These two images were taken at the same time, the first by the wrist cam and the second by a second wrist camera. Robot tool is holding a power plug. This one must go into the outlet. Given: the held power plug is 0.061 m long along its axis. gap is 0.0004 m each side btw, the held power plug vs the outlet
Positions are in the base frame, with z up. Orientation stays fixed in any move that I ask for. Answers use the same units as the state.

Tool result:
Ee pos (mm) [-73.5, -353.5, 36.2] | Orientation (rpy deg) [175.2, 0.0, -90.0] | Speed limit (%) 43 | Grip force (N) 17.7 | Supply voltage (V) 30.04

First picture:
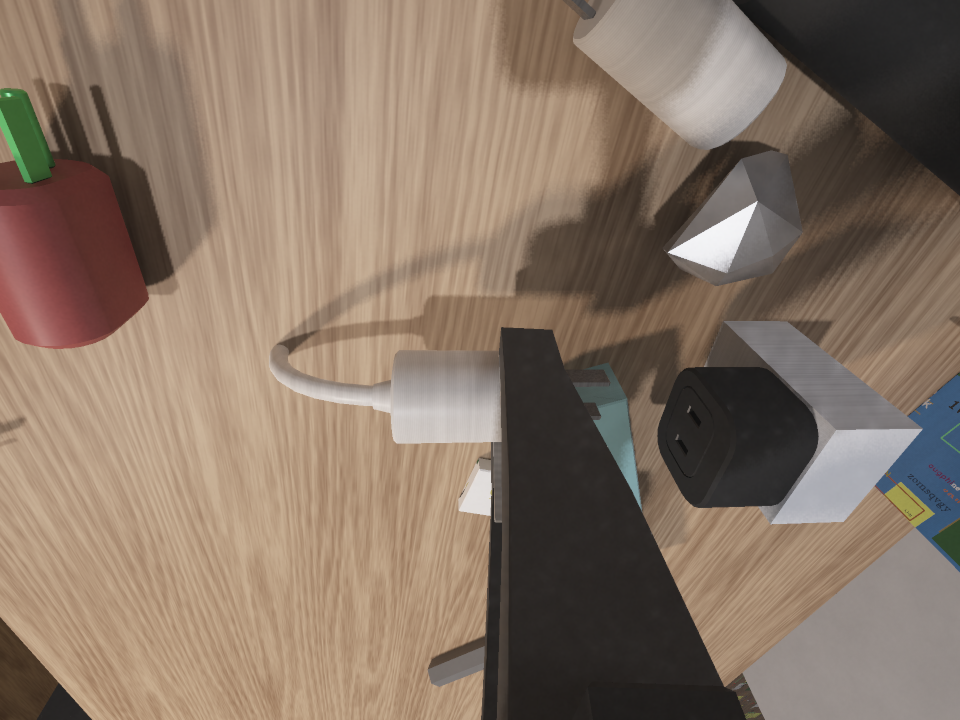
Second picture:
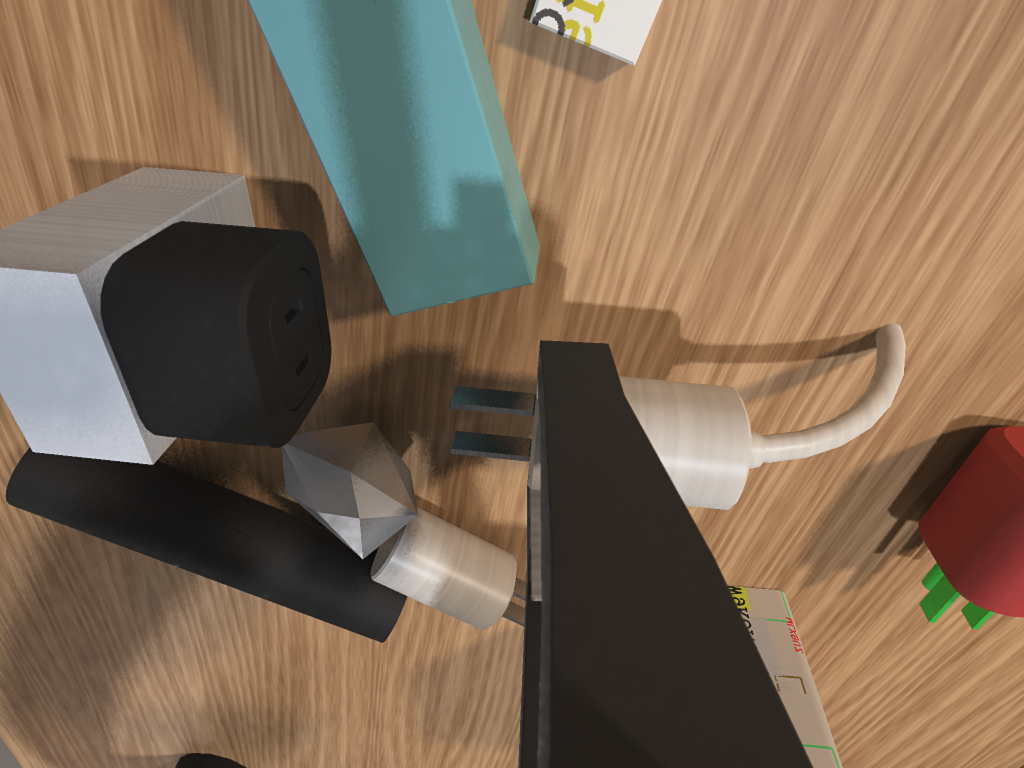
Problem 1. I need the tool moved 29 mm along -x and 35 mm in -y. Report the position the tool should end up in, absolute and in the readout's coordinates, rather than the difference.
[-102.5, -388.5, 36.2]
